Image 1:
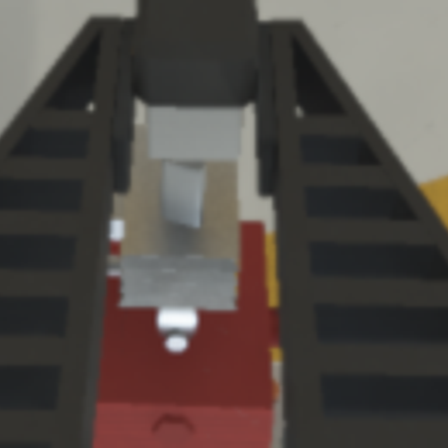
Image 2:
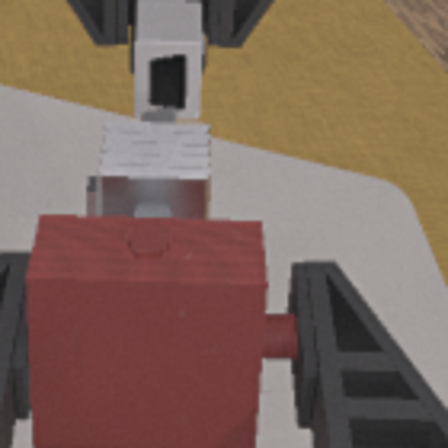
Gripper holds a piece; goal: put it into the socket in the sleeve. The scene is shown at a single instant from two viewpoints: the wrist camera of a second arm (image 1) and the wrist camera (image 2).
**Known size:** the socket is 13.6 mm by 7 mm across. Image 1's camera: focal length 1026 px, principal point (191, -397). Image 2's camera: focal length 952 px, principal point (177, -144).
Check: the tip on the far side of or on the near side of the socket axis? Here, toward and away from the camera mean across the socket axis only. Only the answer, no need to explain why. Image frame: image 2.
far side
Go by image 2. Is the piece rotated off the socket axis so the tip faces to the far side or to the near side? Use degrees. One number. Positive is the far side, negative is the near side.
9
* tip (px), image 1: (184, 132)
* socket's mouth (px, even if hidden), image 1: (195, 95)
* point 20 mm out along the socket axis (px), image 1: (193, 181)
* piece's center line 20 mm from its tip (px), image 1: (180, 230)
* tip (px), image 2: (158, 136)
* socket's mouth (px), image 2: (167, 82)
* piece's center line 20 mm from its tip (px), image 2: (153, 219)
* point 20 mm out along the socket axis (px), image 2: (166, 168)
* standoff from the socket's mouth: 11 mm
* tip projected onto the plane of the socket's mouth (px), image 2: (159, 90)
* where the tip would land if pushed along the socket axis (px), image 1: (184, 83)
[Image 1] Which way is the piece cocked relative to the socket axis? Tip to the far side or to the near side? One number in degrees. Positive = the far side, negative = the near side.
9
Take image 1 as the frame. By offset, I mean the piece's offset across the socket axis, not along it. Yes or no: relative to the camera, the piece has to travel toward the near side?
Yes
